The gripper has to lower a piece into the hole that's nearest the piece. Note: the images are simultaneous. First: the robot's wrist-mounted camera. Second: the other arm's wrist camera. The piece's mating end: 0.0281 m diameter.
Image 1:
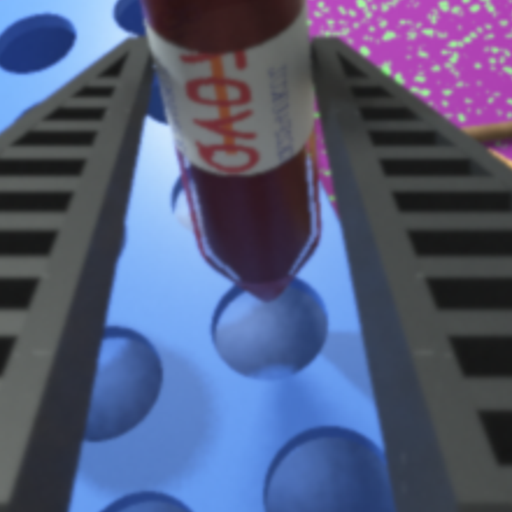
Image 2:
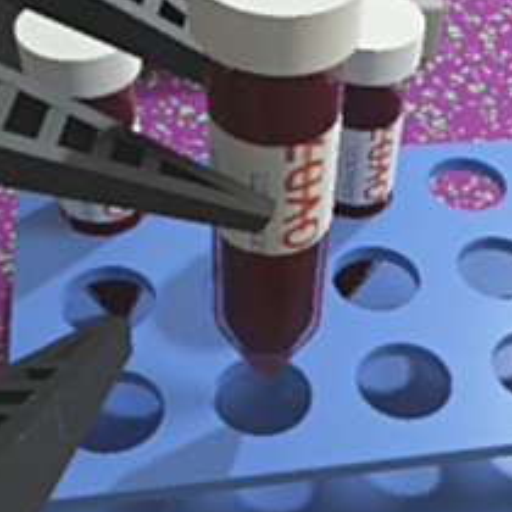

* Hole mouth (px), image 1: (269, 323)
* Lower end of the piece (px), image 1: (267, 289)
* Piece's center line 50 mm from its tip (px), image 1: (247, 157)
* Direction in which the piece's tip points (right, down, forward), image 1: [0.10, 0.71, 0.69]
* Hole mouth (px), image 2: (262, 394)
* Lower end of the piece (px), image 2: (266, 368)
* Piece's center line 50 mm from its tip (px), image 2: (269, 246)
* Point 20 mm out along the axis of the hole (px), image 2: (263, 351)
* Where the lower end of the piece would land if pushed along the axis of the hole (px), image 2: (265, 398)
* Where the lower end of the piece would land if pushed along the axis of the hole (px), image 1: (274, 319)

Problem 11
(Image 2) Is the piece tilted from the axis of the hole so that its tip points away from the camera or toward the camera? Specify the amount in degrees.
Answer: Away, 2 degrees

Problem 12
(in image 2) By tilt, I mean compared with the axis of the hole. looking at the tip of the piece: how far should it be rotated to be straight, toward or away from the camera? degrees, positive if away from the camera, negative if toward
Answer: -2°

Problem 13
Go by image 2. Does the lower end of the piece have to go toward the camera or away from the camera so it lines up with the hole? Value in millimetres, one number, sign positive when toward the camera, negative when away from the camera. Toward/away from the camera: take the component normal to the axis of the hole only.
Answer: -1.4

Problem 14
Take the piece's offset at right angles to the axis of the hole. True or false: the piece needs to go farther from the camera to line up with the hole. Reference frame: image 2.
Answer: True

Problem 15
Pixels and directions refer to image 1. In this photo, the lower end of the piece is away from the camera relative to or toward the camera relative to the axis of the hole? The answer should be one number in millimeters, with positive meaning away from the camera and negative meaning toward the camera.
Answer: 1.0
